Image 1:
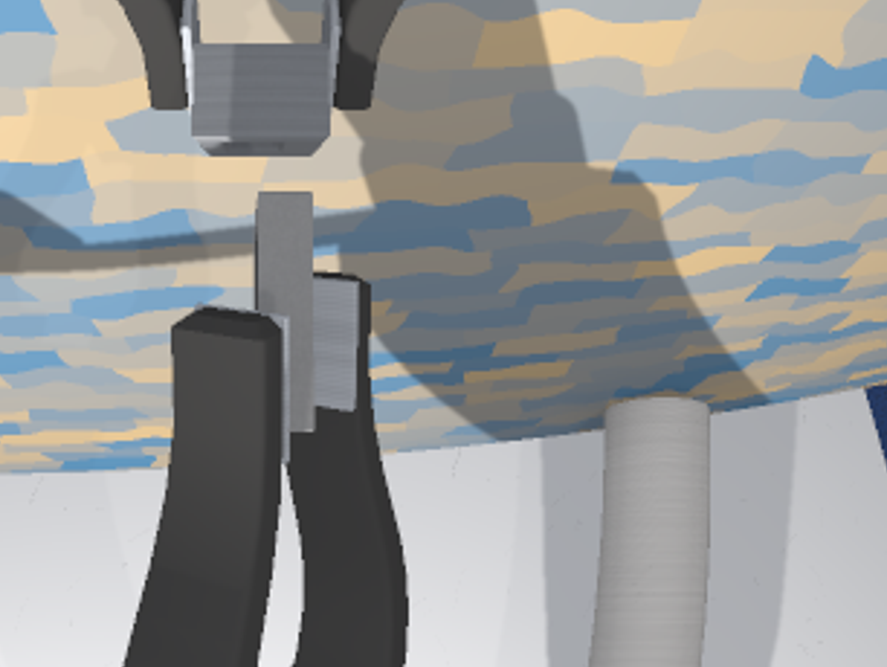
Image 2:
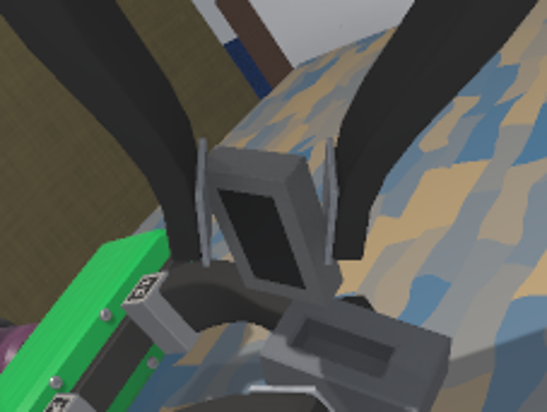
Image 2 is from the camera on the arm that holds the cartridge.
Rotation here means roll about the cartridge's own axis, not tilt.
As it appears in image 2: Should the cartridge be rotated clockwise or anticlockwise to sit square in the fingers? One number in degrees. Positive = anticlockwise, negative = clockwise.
+31.5
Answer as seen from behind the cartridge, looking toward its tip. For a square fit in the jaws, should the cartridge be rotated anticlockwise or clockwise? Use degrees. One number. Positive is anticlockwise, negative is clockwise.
+31.5
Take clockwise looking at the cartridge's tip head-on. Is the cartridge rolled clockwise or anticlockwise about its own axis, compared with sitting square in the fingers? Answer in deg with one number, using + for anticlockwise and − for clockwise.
+31.5
